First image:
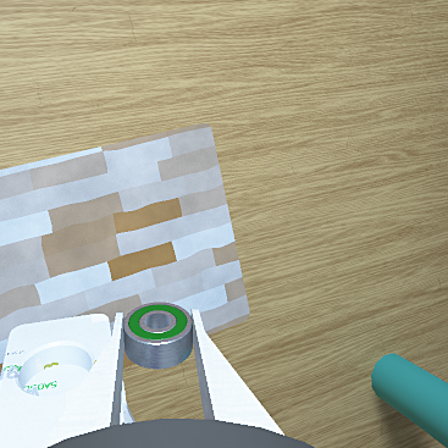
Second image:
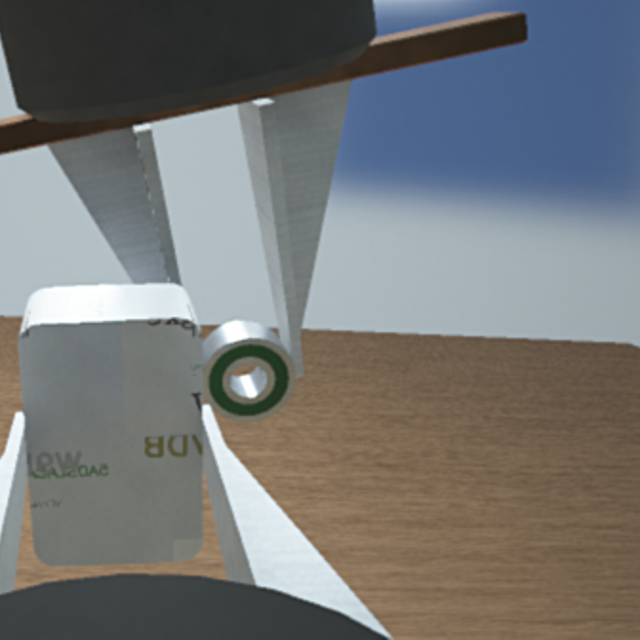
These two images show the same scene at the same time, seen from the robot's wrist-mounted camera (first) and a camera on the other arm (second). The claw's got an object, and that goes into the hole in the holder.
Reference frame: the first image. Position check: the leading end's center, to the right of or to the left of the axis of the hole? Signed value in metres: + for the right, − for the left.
0.0314

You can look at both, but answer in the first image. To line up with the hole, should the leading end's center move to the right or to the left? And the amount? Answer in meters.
left, 0.0314 m
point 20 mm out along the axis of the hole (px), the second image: (106, 364)
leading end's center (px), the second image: (248, 380)
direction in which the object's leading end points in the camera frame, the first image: [0.03, 0.97, 0.22]
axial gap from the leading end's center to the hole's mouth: 0.0041 m
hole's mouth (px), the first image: (55, 366)
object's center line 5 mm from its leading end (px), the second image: (243, 369)
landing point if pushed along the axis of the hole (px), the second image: (253, 390)
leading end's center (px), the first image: (158, 344)
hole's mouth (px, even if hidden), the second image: (108, 411)
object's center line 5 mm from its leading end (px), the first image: (158, 330)
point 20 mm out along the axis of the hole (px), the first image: (49, 306)
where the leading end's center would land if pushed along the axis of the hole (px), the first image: (159, 356)
